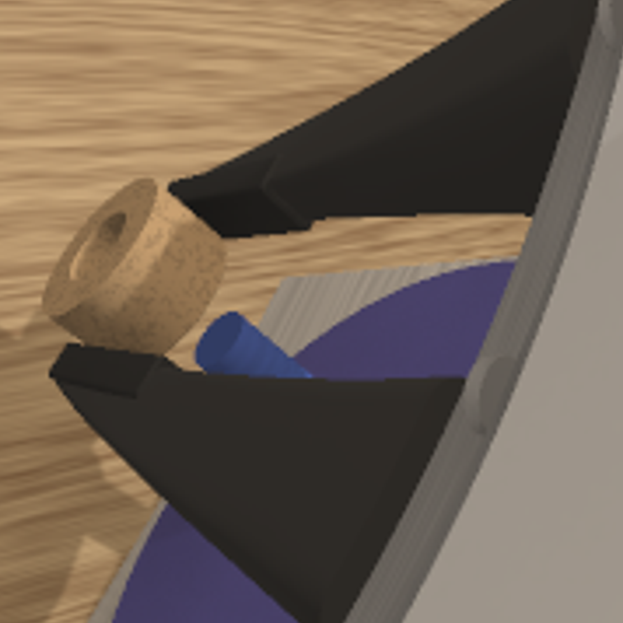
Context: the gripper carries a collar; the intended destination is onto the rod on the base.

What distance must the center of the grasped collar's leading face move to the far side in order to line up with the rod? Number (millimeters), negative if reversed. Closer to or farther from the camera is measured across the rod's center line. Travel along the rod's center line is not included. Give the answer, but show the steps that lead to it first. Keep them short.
Leading end at [167, 301], rod at [217, 338]
Gap along the axis ≈ 8.5 mm
Pushed straight on, it lands at [204, 330]
Its miss has a component of 15.9 px to the far side
Scale that way ≈ 2.89 px/mm
Offset = 15.9 / 2.89 = 5.5 mm
So: -5.5
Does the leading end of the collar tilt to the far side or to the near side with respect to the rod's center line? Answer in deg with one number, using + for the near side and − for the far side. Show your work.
Leading end at [167, 301]
10 mm back along its center line: [121, 264]
If it were straight, that would be at [121, 264]
The difference has a component of 0.0 px to the far side
At about 2.17 px/mm, that's 0.0 / 2.17 = 0.0 mm
Its tail end leans asin(0.0 / 10) = 0° that way
So: 0
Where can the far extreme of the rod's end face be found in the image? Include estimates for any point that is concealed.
[206, 329]
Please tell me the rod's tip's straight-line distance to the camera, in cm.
12.7 cm
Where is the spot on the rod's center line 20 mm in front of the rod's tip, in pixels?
[125, 263]
